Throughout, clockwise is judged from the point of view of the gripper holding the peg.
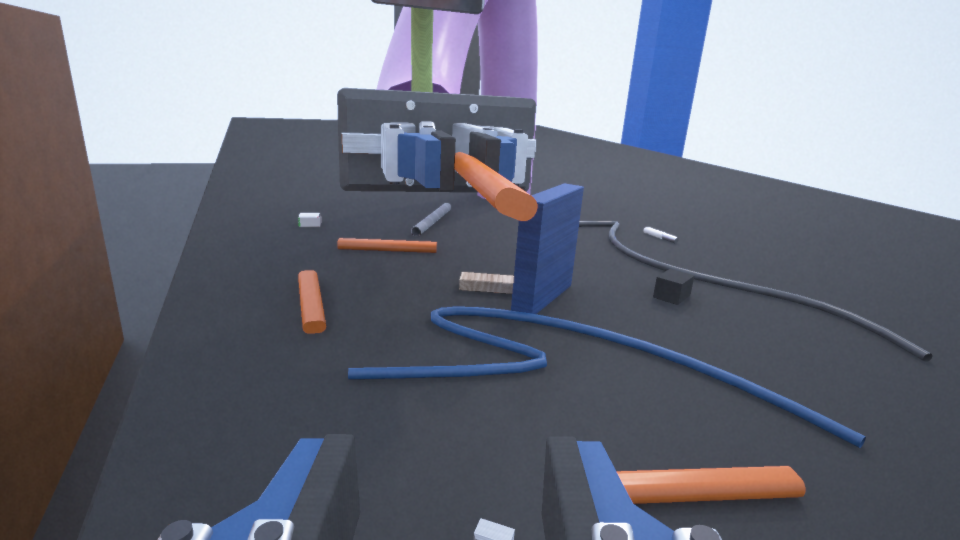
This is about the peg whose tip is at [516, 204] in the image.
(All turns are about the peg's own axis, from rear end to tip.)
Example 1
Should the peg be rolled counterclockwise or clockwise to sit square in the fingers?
Clockwise
